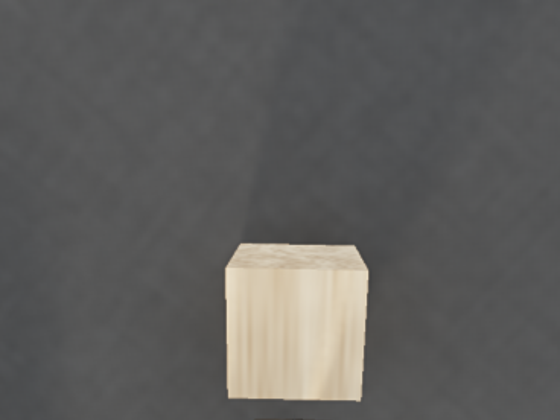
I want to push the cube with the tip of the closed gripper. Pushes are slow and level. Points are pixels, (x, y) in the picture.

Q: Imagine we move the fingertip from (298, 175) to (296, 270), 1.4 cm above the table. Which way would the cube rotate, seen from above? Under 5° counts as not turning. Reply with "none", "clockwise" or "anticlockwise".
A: none
